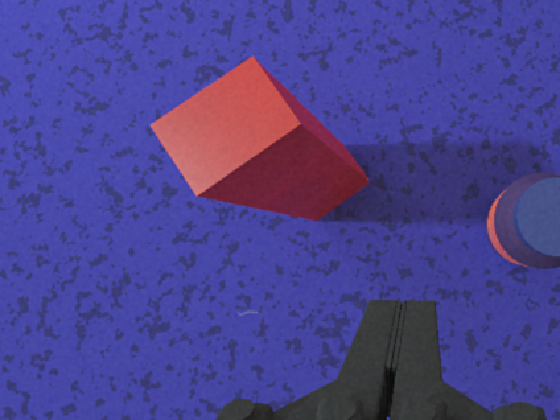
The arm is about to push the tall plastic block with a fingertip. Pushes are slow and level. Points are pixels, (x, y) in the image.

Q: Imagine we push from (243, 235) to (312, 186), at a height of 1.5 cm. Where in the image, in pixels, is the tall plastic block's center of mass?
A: (293, 162)

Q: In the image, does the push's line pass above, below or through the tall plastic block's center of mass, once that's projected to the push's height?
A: Through it

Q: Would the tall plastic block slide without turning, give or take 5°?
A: Yes.
